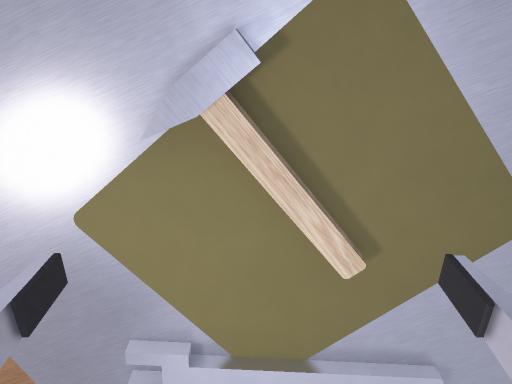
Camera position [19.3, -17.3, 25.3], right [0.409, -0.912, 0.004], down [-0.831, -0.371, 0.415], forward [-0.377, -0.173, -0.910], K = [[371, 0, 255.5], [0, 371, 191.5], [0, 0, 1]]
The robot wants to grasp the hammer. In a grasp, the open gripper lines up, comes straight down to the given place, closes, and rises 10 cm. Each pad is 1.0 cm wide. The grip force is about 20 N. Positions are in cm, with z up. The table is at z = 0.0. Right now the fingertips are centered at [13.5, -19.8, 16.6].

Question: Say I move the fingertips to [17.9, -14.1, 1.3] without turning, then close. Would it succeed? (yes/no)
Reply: no

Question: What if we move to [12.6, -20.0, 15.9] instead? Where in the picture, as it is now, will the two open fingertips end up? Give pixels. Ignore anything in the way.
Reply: [76, 275] and [419, 275]

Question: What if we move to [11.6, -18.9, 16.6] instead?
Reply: [20, 304] and [378, 304]

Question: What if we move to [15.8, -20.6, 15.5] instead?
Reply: [126, 191] and [491, 192]
